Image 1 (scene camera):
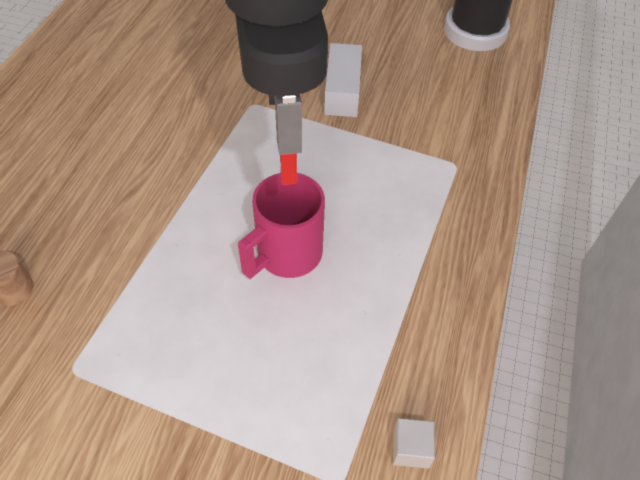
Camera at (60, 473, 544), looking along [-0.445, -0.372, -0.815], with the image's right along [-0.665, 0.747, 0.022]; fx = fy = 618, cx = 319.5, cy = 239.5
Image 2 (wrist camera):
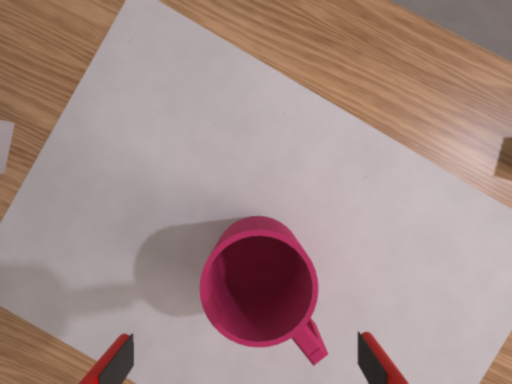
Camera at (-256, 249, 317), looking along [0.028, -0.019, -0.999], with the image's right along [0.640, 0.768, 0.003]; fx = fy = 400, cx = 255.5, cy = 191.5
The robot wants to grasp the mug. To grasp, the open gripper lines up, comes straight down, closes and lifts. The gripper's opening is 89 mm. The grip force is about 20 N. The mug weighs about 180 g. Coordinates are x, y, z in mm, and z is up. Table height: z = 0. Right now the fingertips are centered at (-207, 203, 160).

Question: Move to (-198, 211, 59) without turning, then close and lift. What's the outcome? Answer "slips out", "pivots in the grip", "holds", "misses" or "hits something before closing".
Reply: holds

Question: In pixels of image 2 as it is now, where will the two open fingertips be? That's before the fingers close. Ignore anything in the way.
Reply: (198, 285) and (335, 284)

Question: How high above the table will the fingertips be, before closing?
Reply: 59 mm

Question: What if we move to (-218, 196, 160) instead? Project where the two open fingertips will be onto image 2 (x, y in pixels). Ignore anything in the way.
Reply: (101, 339) and (325, 337)

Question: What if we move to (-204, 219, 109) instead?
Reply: (189, 292) and (359, 290)

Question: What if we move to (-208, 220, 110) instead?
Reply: (185, 285) and (355, 284)
